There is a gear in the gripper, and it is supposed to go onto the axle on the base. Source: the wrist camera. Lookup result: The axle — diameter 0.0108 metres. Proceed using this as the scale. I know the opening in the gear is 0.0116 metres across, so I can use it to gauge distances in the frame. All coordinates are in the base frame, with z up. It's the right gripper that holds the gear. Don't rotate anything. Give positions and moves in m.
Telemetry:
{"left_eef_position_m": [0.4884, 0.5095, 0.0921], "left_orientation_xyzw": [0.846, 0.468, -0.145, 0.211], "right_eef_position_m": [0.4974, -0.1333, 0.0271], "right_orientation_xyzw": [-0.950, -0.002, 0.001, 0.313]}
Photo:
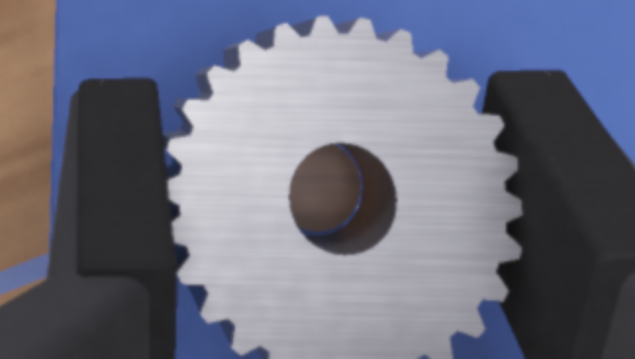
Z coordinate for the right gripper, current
0.0271 m
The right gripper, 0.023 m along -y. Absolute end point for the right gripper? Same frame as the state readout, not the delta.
[0.4974, -0.1563, 0.0271]
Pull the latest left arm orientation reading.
[0.846, 0.468, -0.145, 0.211]
